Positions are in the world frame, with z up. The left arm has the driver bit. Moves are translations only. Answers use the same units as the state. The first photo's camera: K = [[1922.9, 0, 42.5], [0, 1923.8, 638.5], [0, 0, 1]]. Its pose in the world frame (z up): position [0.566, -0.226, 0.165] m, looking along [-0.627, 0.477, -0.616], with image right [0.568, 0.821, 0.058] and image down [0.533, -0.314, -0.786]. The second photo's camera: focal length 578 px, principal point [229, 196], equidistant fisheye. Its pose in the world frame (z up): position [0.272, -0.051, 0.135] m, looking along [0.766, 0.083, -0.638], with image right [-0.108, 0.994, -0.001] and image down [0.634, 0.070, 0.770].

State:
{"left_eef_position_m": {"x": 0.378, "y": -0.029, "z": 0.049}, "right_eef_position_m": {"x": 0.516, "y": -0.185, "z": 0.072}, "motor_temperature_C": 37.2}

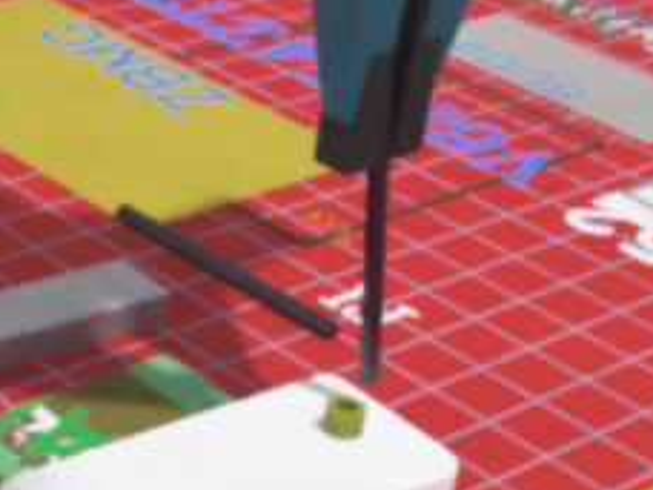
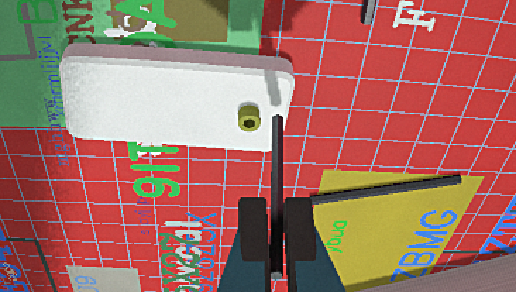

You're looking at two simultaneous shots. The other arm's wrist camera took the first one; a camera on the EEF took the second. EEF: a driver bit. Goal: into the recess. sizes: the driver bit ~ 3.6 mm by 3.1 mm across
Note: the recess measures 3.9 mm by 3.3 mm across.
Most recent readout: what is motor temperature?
37.2 C
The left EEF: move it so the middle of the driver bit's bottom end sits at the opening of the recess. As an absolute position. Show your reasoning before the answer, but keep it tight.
Now at {"x": 0.378, "y": -0.029, "z": 0.049}
Move by {"x": 0.003, "y": -0.008, "z": 0.000}
x: 0.378 + 0.003 = 0.381
y: -0.029 - 0.008 = -0.037
z: 0.049 + 0.000 = 0.049
Final answer: {"x": 0.381, "y": -0.037, "z": 0.049}
